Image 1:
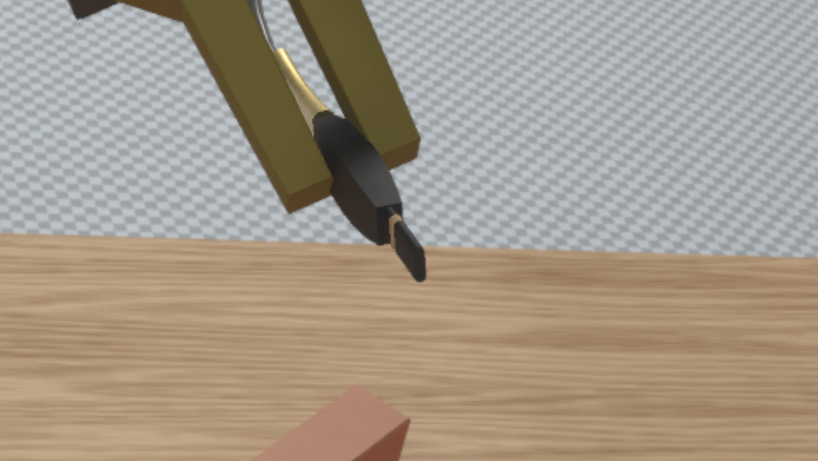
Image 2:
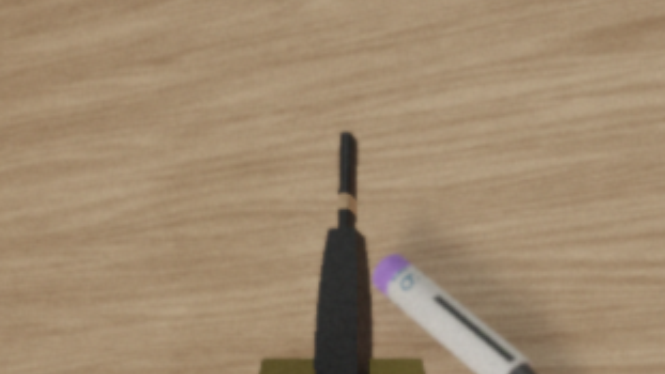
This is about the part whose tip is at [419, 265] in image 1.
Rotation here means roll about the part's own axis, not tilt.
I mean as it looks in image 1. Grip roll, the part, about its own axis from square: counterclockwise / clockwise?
Clockwise
